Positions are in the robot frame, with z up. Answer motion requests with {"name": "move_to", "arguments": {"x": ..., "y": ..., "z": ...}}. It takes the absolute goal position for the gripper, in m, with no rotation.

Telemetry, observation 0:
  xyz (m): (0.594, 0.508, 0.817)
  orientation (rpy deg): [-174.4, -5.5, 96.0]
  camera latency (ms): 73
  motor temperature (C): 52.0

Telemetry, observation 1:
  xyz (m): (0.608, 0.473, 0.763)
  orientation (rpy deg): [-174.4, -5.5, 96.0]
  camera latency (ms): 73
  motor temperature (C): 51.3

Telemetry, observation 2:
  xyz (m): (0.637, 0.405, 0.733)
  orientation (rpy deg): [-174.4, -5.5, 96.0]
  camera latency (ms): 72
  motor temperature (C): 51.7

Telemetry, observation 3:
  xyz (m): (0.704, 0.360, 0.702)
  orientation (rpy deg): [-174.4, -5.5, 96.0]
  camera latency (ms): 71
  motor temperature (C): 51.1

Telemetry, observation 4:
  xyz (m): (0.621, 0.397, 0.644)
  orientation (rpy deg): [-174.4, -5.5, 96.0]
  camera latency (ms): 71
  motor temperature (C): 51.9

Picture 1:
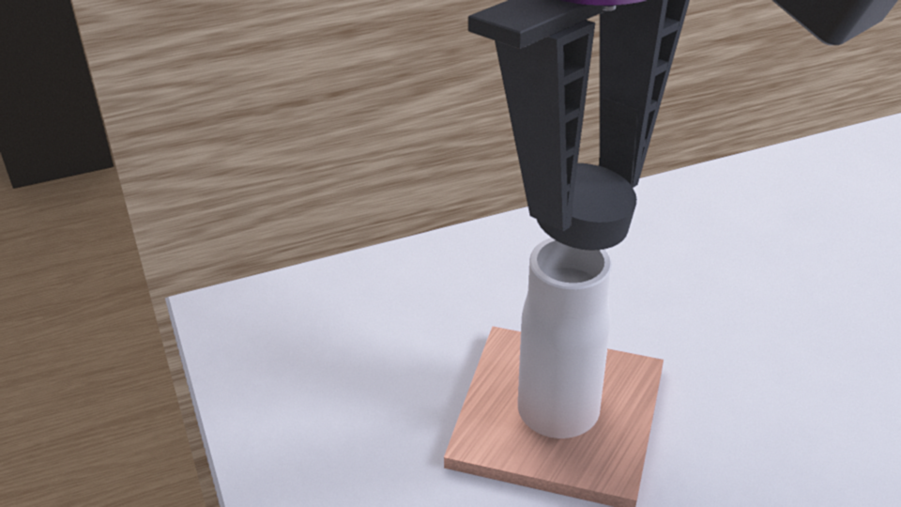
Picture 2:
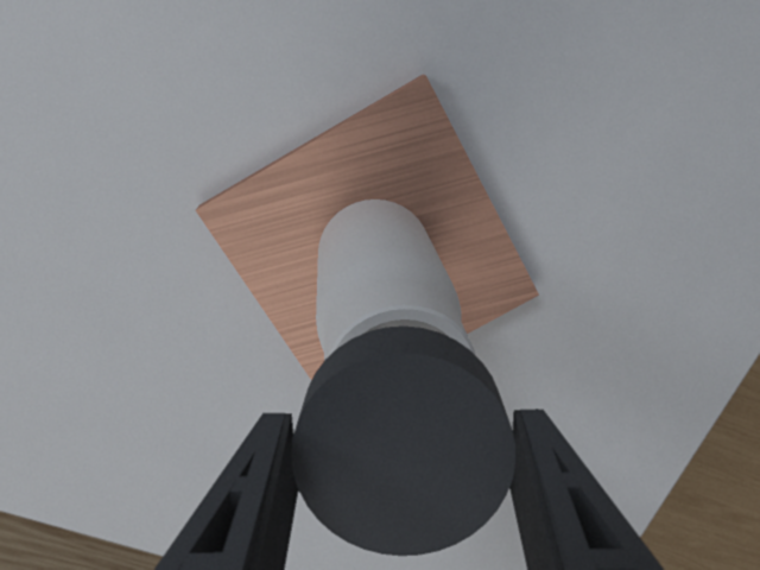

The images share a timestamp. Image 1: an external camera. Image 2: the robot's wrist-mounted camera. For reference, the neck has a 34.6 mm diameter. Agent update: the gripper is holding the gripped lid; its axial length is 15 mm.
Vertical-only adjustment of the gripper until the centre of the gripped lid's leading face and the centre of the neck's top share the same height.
{"name": "move_to", "arguments": {"x": 0.621, "y": 0.397, "z": 0.622}}

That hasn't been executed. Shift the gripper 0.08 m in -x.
{"name": "move_to", "arguments": {"x": 0.541, "y": 0.397, "z": 0.644}}
